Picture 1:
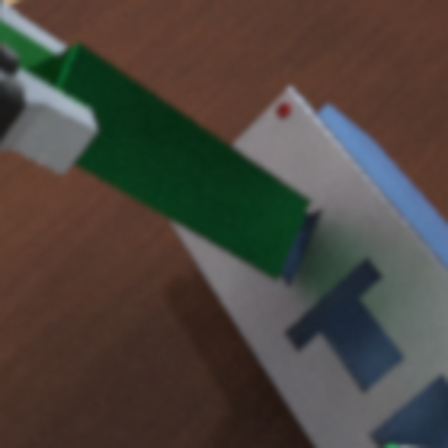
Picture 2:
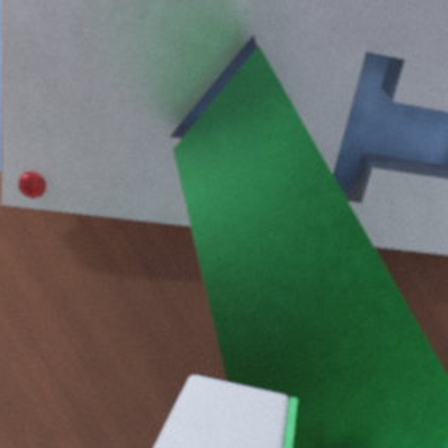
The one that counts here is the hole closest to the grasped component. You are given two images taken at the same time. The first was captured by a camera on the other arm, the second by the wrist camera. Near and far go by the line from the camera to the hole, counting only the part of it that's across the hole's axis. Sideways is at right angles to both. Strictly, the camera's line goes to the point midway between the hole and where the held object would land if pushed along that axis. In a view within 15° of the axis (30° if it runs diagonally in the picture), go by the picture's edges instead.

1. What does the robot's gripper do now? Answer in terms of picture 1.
It's lined up and straight, so guide it straight in.

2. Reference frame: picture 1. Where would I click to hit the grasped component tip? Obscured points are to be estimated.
[276, 236]

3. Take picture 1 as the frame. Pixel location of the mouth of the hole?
[286, 243]

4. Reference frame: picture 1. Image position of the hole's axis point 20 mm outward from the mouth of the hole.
[246, 218]

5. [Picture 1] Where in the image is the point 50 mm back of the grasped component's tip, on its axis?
[166, 168]

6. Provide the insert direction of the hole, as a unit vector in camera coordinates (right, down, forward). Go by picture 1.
[0.69, 0.29, 0.66]

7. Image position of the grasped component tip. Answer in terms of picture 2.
[243, 121]

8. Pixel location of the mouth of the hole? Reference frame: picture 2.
[239, 111]

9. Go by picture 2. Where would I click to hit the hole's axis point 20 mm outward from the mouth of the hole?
[258, 155]

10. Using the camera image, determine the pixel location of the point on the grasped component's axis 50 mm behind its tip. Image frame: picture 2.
[304, 264]

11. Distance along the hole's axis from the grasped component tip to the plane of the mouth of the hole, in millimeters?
5.4 mm

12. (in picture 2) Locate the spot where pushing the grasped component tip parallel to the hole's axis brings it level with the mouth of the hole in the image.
[239, 111]

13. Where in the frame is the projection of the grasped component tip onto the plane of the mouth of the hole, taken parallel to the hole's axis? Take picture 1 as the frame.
[286, 243]

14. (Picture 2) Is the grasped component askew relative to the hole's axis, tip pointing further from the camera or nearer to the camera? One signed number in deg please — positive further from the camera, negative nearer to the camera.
0

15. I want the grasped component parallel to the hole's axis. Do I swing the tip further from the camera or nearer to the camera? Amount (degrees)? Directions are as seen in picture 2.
0°
